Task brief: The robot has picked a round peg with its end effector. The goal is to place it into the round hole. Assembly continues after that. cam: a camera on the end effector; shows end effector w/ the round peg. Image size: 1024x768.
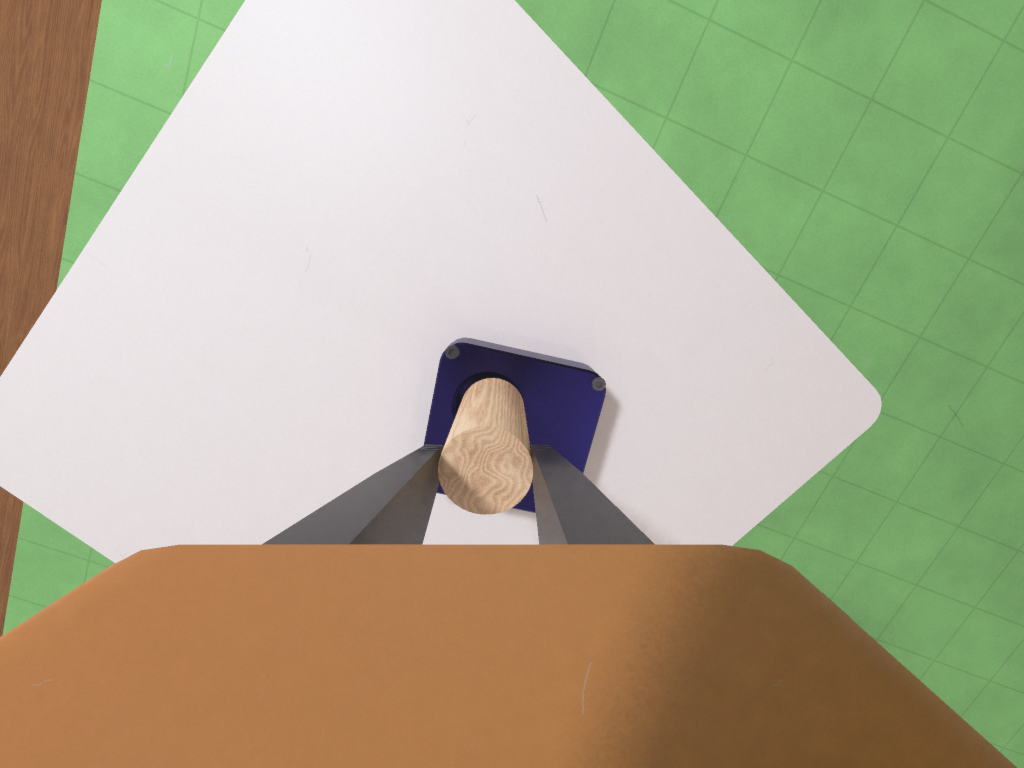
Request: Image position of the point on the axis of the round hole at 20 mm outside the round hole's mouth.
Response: [486, 419]
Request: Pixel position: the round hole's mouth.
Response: [487, 407]
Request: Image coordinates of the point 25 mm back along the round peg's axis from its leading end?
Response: [490, 425]
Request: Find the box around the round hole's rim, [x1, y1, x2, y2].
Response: [455, 375, 520, 438]
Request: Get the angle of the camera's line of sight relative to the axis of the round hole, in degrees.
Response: 16.3
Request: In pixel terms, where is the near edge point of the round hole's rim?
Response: [492, 376]
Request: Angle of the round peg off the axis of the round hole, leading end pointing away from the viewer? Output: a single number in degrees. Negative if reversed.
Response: -0.1
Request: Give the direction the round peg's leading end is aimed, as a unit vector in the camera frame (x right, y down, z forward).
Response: [0.00, -0.23, 0.97]
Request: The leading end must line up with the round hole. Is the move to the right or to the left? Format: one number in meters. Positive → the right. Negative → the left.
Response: -0.0024
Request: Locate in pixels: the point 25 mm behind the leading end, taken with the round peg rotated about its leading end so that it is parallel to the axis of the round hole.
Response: [490, 424]
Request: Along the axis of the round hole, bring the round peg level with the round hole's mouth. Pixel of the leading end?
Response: [492, 407]
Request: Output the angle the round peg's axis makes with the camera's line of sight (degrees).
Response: 16.5
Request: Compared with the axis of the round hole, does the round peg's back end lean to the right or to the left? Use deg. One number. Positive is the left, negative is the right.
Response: 0.0
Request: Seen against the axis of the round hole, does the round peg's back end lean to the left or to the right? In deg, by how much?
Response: 0.0 degrees
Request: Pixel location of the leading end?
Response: [492, 408]
